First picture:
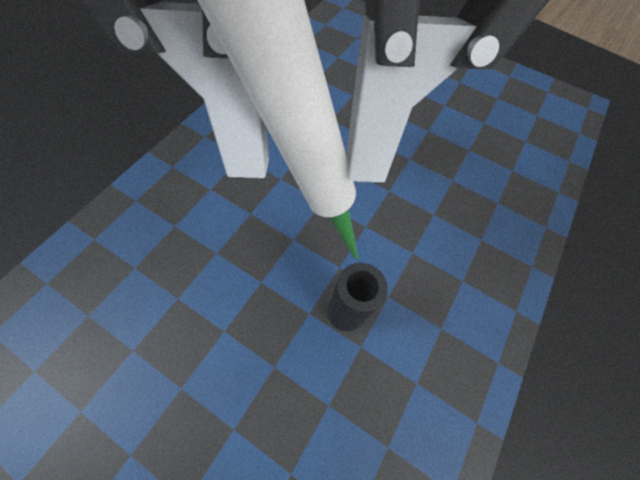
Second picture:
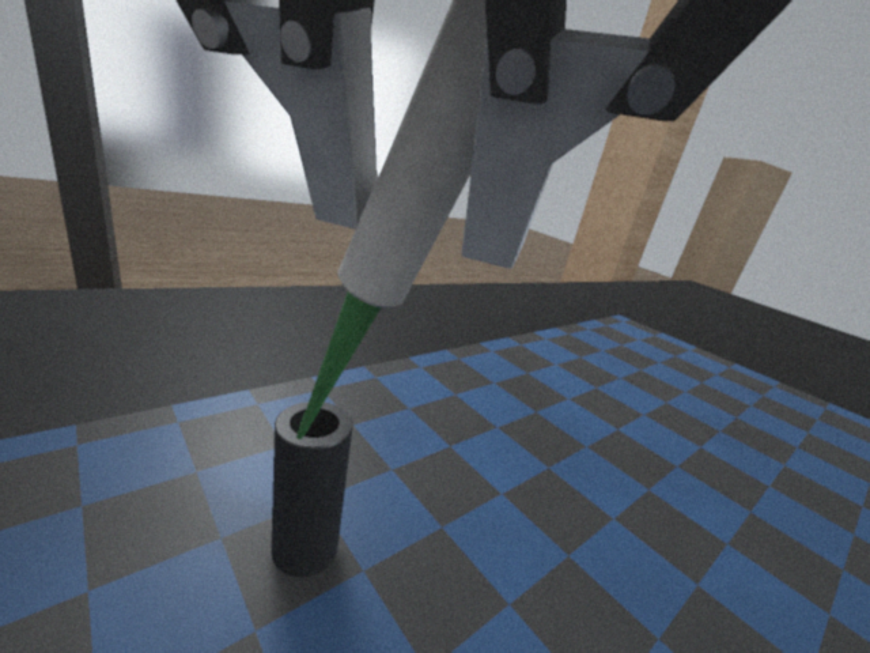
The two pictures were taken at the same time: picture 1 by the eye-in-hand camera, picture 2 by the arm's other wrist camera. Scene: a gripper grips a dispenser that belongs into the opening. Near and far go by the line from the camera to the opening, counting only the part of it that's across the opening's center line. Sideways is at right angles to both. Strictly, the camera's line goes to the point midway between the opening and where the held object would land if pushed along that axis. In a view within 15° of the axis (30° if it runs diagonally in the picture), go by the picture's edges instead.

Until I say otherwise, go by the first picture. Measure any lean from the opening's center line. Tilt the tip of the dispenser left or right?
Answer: Left

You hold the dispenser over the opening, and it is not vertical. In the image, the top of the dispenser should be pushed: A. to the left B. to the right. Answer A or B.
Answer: B

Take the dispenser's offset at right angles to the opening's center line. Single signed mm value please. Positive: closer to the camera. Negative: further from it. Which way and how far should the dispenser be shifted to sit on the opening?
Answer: 8.9

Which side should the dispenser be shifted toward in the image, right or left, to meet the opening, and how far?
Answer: Right, 7.7 mm

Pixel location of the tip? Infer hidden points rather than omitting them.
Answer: (356, 257)

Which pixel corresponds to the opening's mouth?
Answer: (362, 285)

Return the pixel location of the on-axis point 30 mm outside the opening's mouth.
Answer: (379, 259)

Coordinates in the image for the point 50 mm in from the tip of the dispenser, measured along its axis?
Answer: (329, 191)

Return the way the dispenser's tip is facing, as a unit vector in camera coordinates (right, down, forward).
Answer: [0.27, 0.41, 0.87]

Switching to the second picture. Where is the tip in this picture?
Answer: (299, 437)

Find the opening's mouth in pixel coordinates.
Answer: (314, 422)

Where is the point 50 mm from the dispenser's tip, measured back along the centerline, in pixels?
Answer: (376, 275)

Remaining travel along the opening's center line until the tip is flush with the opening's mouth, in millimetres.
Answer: 3.7 mm

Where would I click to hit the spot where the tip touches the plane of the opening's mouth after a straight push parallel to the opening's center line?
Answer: (298, 448)

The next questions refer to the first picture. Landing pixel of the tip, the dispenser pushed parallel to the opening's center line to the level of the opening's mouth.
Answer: (355, 260)

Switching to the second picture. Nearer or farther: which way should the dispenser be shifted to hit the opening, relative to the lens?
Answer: Farther

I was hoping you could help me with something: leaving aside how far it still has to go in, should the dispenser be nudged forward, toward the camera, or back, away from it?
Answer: back
